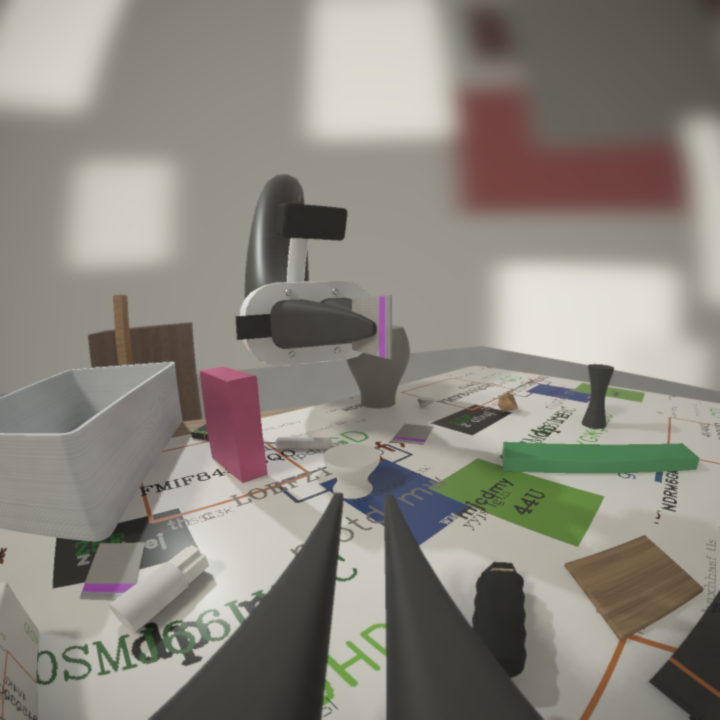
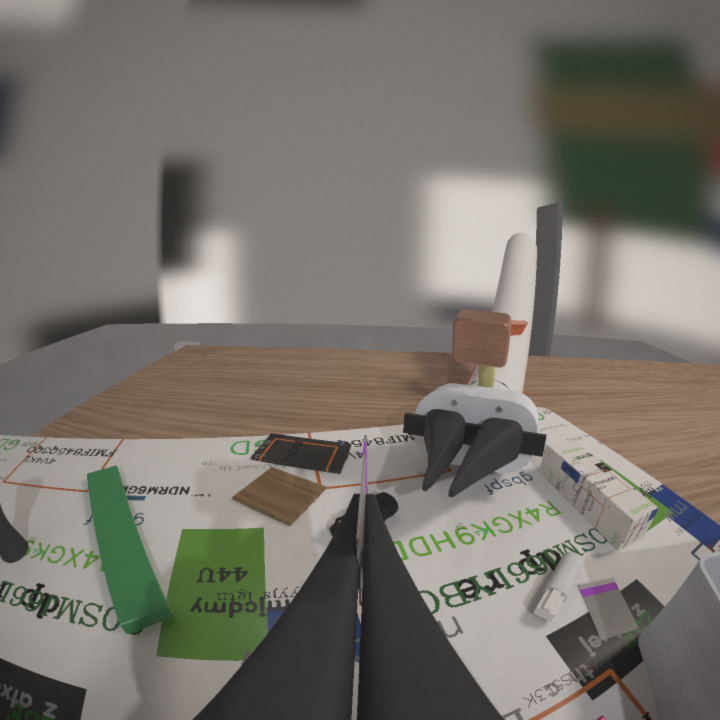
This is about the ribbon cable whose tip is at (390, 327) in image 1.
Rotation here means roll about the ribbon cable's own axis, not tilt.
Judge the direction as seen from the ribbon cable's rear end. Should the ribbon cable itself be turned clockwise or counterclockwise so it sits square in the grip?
Clockwise
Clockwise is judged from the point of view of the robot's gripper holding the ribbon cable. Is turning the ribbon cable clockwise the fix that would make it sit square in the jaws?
Yes
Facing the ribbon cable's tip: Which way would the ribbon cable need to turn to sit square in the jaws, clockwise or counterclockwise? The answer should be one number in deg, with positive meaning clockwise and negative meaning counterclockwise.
-2.5
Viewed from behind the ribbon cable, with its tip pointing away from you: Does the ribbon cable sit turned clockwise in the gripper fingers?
No
